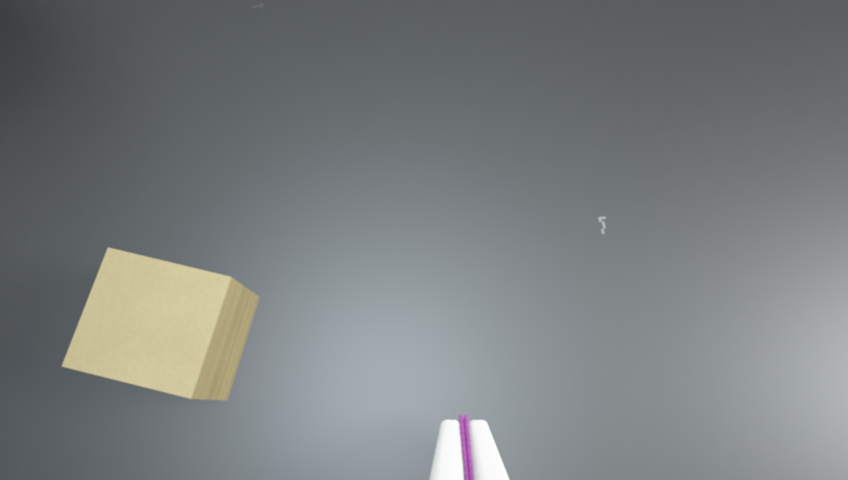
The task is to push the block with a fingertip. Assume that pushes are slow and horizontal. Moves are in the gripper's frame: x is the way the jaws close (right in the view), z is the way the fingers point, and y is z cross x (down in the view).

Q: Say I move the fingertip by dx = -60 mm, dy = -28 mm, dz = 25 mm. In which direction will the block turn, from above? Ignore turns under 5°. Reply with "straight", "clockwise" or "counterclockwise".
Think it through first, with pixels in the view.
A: The push goes from (461, 444) to (206, 278).
In the view, it goes mostly left.
The center of mass is at (170, 328). Projected to the push's height, it's at (180, 331).
The push's line passes above the center of mass.
Pushing left, above the center of mass, turns it counterclockwise.
Answer: counterclockwise
